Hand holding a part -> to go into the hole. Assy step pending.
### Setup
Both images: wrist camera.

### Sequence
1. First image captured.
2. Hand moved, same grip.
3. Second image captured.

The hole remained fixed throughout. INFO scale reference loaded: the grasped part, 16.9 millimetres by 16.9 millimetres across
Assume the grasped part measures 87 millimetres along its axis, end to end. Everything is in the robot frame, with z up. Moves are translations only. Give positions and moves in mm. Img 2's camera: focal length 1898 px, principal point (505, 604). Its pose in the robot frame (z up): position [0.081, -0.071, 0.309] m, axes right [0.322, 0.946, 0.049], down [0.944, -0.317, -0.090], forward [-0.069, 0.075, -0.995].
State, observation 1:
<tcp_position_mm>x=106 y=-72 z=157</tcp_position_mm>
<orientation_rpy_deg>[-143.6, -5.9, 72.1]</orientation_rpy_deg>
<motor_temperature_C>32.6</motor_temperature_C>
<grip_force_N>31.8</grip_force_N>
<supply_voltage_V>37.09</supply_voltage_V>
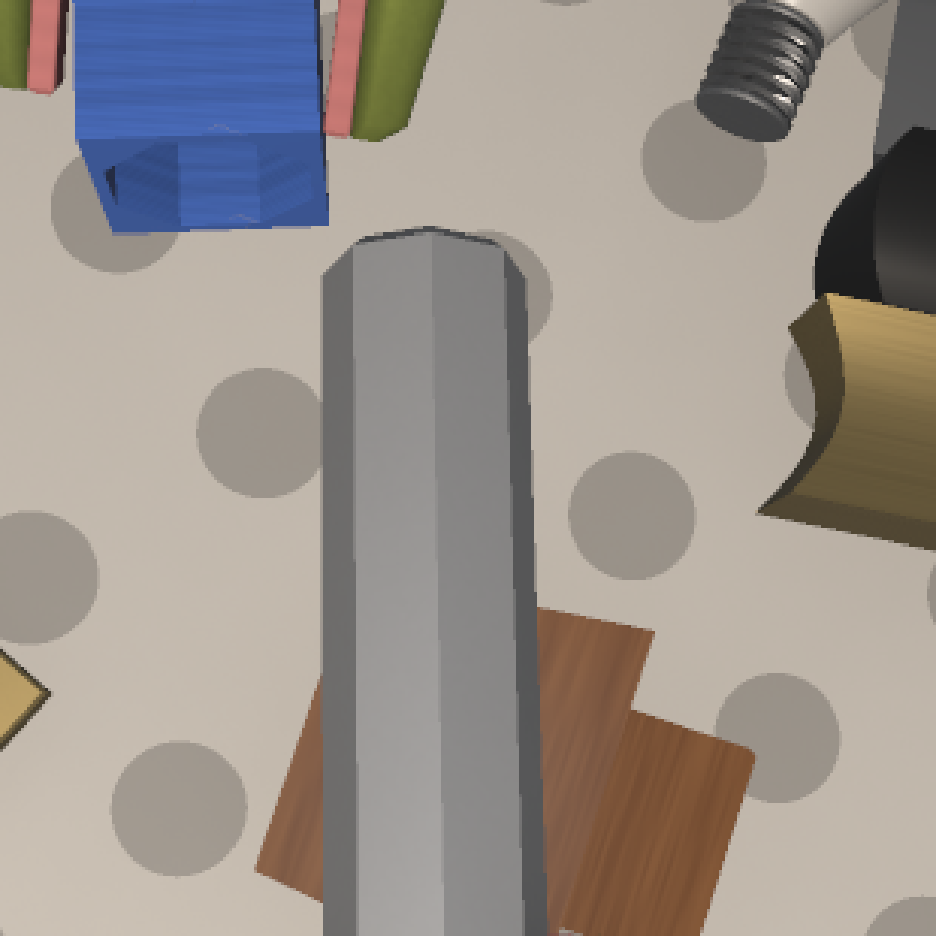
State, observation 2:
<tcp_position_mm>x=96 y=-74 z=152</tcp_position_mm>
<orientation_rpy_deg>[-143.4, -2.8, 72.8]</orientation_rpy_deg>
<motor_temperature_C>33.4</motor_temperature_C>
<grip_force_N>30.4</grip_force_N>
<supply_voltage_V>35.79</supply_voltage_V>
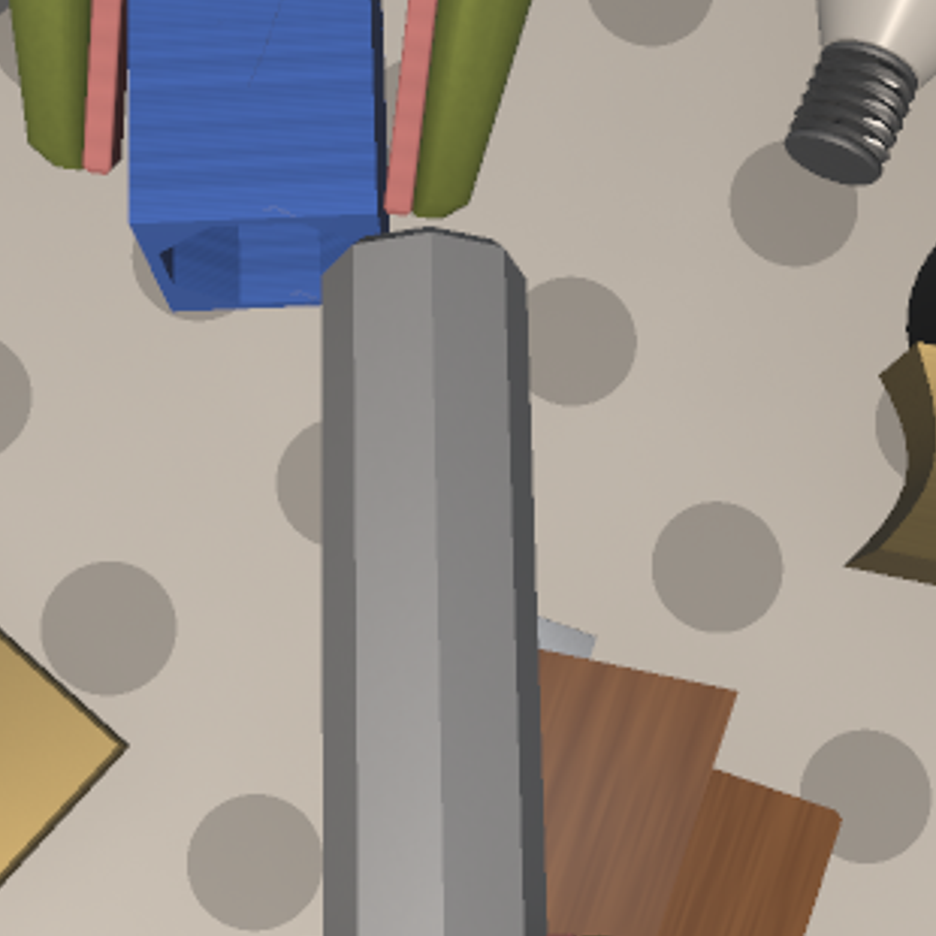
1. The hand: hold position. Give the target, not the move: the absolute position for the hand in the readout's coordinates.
x=96 y=-74 z=152
